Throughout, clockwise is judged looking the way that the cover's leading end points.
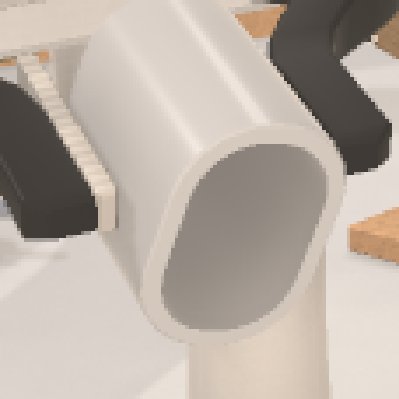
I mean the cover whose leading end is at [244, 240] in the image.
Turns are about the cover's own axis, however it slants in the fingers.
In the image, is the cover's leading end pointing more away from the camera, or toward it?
toward
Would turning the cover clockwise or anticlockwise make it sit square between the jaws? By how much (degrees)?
clockwise, 17.6 degrees
